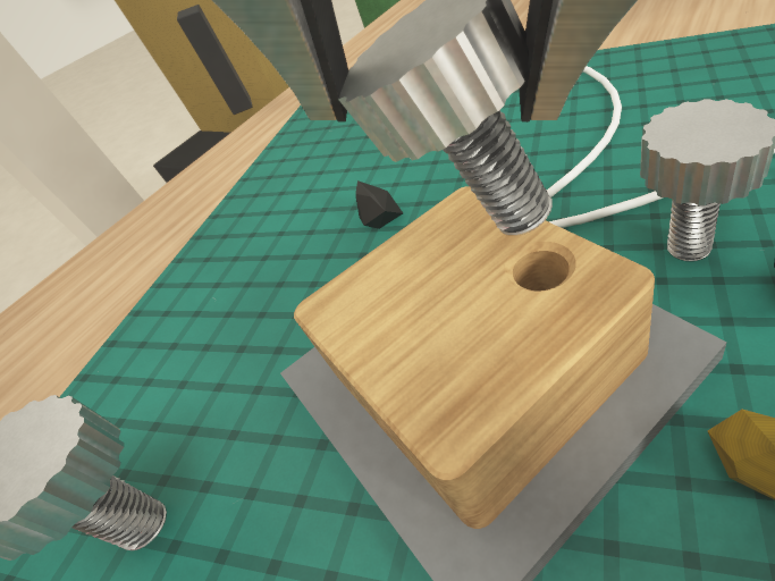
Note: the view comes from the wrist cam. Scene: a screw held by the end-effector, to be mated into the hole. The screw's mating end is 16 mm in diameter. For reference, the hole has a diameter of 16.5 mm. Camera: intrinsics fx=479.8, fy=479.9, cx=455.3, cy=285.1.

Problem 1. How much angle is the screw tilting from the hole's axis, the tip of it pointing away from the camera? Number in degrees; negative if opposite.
0

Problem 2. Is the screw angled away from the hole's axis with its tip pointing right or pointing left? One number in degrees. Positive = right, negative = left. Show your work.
Tip at (525, 215)
50 mm back along its center line: (416, 41)
If it were straight, that would be at (491, 8)
The difference has a component of 80.8 px left
At about 5.19 px/mm, that's 80.8 / 5.19 = 15.6 mm
Its top leans asin(15.6 / 50) = 18° that way, so its tip points right
=> 18

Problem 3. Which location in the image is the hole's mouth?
(539, 265)

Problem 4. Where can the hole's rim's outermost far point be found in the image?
(536, 246)

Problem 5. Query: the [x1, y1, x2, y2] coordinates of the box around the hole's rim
[511, 245, 568, 286]

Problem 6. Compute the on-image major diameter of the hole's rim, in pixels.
57 px

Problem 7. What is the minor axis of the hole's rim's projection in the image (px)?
39 px

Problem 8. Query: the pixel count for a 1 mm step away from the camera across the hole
2.4

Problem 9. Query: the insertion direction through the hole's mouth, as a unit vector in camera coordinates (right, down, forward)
[0.23, 0.68, 0.70]

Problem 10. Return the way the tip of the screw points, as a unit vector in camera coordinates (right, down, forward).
[0.52, 0.60, 0.61]

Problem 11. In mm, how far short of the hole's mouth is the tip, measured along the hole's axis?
19.7 mm

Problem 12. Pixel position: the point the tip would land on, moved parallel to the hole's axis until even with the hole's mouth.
(533, 267)

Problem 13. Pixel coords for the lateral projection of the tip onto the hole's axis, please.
(531, 212)

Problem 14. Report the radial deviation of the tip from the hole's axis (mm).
1.9 mm
